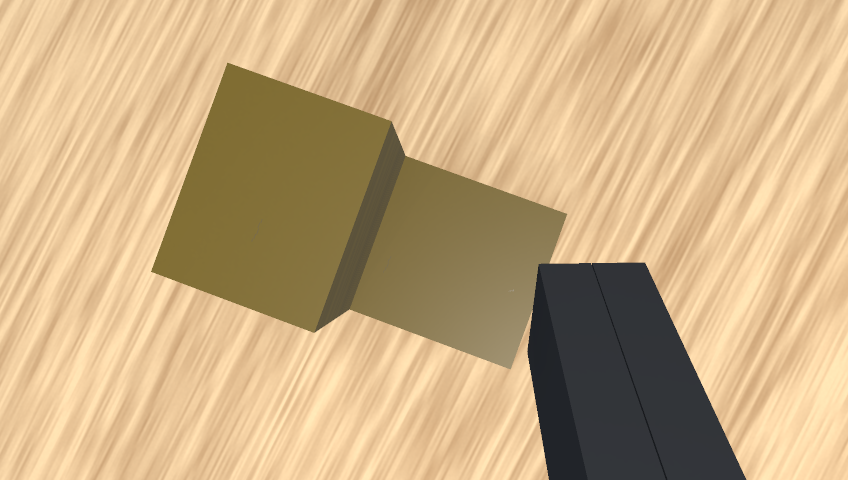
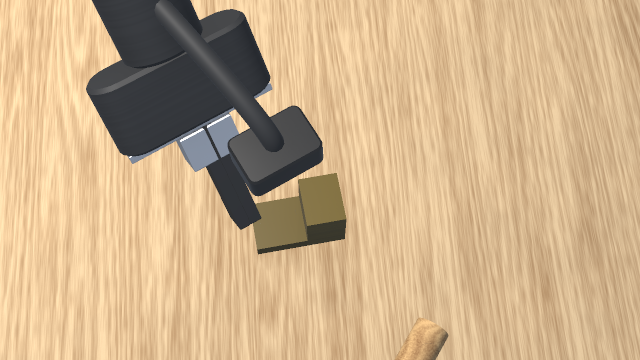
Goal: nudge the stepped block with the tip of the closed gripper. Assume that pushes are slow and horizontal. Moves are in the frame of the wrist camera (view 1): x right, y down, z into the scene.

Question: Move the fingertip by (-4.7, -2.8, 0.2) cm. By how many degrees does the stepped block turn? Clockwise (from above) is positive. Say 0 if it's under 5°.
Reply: -21
